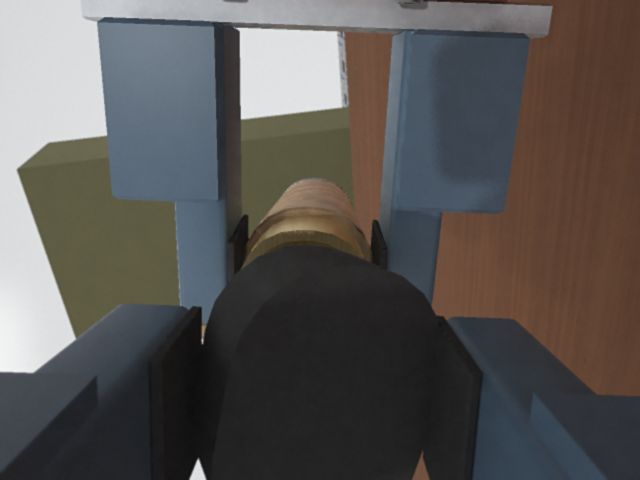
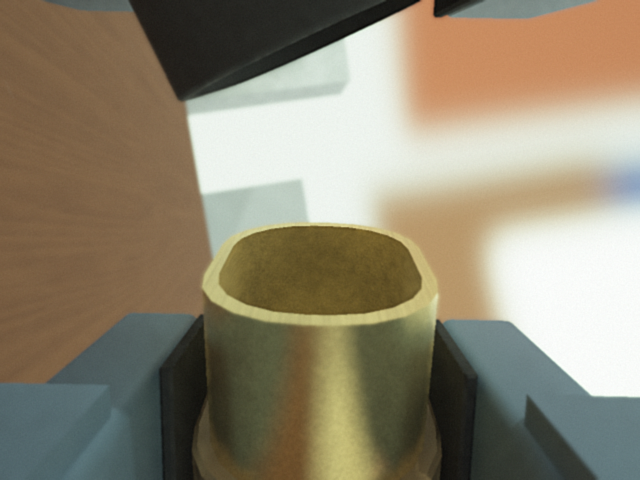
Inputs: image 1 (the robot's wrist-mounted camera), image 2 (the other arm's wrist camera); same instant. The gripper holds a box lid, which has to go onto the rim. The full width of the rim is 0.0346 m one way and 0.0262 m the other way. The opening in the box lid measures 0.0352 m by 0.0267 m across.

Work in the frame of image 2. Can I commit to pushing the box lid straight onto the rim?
No. Swing the box lid's rear end 24 degrees right, pivoting on its leading end. Twist it 10 degrees counterclockwise, as seen from its rear end. Then push it straight on.

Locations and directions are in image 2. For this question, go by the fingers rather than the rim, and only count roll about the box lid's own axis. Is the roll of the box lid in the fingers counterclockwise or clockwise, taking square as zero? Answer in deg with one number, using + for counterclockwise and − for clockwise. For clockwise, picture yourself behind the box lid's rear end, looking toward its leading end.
-10

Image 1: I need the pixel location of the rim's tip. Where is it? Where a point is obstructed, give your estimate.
[303, 317]

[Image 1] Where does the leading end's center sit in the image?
[296, 371]

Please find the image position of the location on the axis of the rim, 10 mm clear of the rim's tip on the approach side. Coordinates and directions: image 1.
[301, 335]

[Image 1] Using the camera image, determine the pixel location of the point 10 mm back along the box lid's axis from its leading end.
[324, 401]

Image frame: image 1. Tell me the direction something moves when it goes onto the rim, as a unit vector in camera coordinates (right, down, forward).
[0.01, -0.18, 0.98]

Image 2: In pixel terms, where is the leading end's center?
[325, 39]

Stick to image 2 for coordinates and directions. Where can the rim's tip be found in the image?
[320, 260]

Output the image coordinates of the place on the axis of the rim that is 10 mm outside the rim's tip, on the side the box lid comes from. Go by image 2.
[322, 179]

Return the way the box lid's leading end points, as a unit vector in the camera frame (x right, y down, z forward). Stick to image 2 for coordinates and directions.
[0.40, 0.88, 0.28]

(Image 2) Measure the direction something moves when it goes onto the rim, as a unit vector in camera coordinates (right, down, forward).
[-0.02, 0.95, 0.30]

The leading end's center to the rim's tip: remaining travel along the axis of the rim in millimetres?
25.3 mm

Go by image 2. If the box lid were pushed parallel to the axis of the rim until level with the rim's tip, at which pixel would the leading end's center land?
[321, 260]

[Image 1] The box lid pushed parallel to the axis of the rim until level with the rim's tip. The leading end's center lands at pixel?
[303, 316]
